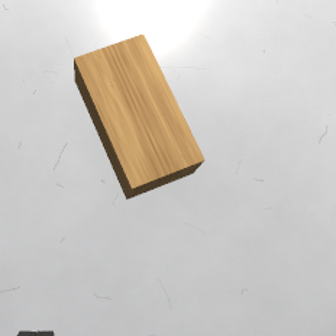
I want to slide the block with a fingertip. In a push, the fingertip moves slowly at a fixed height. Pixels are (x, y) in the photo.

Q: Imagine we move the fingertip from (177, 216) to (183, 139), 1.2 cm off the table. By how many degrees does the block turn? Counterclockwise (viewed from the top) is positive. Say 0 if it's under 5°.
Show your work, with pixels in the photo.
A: In the photo, it goes mostly up.
The center of mass is at (135, 117).
The push's line passes right of the center of mass.
Pushing up, right of the center of mass, turns it counterclockwise.
Answer: 22
